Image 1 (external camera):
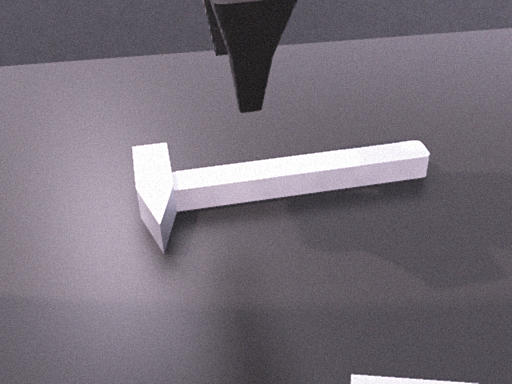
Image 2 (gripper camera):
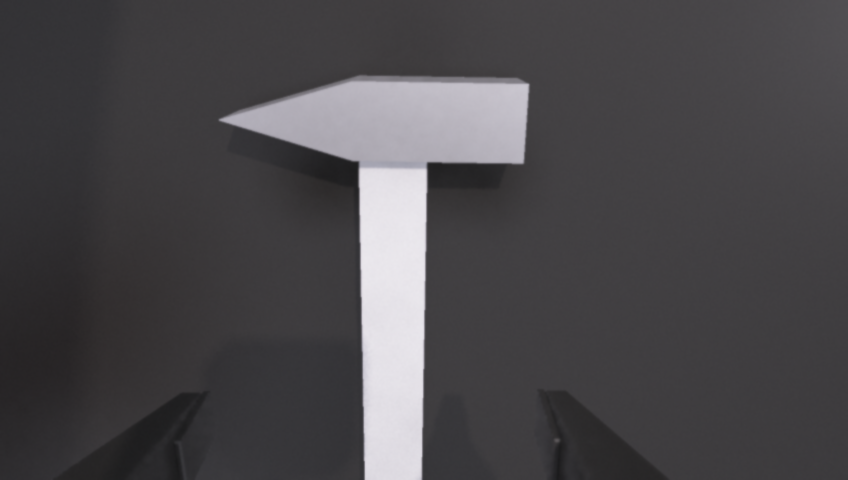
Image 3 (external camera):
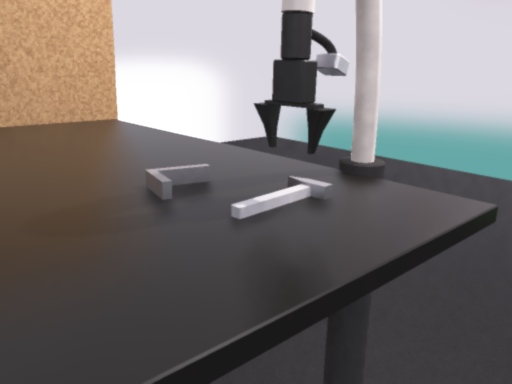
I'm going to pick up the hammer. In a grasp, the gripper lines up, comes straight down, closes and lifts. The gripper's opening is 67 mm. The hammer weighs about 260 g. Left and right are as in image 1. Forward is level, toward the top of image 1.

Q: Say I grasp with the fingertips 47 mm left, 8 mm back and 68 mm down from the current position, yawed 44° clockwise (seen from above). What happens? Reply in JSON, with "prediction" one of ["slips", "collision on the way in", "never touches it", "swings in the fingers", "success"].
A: {"prediction": "success"}
